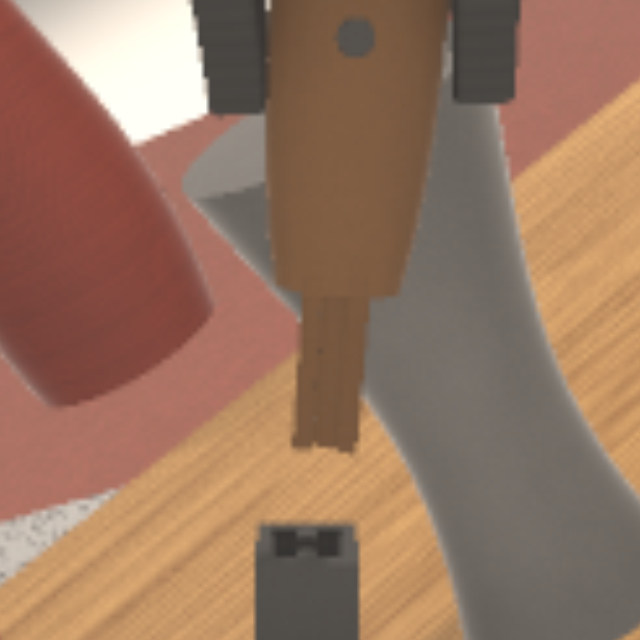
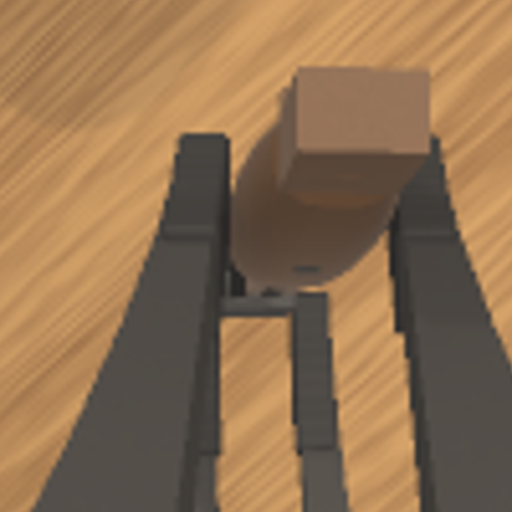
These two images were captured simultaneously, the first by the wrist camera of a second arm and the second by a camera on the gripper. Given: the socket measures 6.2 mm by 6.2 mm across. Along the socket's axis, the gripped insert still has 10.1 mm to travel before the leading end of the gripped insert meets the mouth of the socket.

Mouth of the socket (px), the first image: [306, 542]
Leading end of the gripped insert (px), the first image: [325, 443]
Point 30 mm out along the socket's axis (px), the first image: [306, 219]
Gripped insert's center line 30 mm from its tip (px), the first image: [352, 93]
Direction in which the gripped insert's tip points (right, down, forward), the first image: [-0.07, 0.93, 0.37]
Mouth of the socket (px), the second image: [255, 269]
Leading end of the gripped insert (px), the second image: [271, 269]
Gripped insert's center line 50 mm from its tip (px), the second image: [328, 171]
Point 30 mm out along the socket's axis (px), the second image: [261, 248]
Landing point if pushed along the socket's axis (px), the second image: [269, 276]
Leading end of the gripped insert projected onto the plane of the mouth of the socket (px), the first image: [324, 546]
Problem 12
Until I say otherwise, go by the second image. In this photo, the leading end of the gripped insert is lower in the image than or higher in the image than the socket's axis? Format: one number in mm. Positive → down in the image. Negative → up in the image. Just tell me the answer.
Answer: 0.8
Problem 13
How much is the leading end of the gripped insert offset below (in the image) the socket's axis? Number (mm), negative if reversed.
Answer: 0.8
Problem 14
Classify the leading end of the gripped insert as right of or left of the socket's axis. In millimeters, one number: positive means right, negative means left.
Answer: 1.7
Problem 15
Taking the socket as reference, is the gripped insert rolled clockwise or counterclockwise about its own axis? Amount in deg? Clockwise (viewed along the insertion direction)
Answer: Clockwise, 2.6°
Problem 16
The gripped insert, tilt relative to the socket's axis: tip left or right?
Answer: Left
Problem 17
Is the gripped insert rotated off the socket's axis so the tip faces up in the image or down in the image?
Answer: Down
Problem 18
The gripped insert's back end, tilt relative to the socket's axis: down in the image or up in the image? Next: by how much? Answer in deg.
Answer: Up, 5.4°
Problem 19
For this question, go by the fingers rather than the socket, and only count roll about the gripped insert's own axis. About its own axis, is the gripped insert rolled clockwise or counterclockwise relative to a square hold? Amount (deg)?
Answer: Counterclockwise, 0.4°
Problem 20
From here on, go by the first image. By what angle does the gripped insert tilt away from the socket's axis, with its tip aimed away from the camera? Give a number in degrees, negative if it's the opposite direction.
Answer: -5.3
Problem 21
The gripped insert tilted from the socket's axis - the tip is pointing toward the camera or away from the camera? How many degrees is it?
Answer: Toward, 5.3°
